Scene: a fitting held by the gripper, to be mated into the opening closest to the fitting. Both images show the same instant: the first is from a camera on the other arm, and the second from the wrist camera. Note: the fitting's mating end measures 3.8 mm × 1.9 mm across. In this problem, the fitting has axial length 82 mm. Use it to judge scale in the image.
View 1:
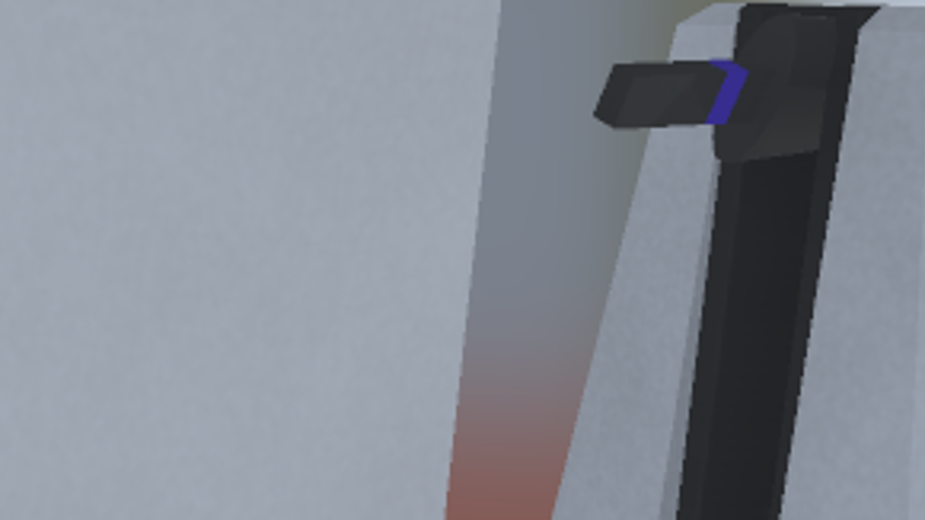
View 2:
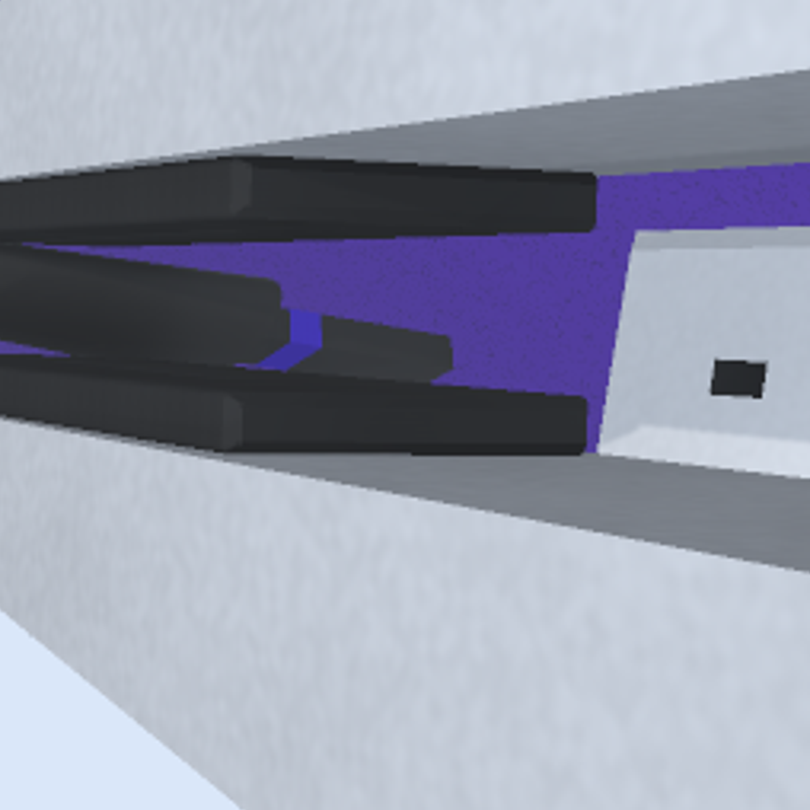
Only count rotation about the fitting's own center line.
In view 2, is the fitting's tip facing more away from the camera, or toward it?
Away
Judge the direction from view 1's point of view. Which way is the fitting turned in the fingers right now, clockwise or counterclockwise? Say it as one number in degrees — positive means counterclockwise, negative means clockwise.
-22
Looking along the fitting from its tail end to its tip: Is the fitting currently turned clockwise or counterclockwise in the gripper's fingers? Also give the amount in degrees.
22° counterclockwise
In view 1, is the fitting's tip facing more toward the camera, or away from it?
Toward
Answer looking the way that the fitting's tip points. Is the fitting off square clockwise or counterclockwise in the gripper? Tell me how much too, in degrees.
22° counterclockwise
